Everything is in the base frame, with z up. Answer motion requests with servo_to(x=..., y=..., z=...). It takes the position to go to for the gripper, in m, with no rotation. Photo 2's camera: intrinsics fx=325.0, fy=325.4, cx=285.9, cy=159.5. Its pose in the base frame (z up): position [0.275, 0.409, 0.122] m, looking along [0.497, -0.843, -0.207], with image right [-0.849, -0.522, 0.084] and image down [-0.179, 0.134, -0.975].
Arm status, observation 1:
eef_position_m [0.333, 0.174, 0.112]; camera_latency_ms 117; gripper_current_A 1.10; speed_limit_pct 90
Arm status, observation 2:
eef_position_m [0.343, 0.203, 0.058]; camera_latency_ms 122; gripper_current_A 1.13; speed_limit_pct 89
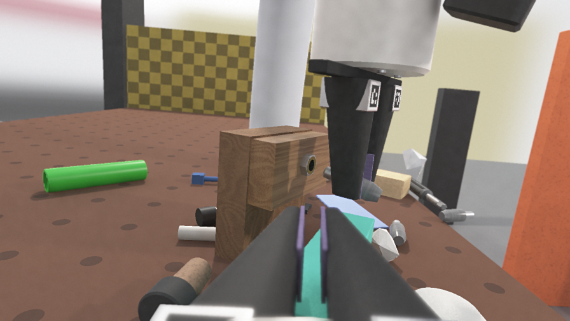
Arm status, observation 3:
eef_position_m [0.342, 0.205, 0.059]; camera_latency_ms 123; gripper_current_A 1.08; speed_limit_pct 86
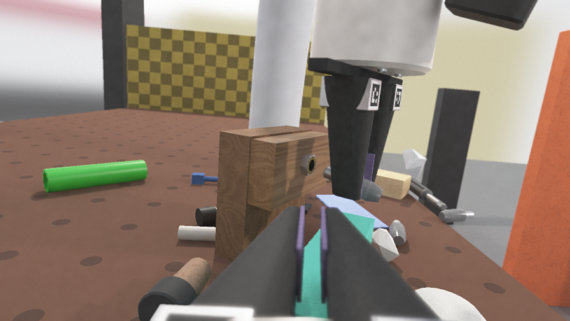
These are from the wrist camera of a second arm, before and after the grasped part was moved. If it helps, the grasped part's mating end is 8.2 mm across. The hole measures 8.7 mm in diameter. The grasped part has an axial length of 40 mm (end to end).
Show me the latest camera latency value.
123 ms

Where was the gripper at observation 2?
[0.343, 0.203, 0.058]

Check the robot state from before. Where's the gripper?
[0.342, 0.205, 0.059]
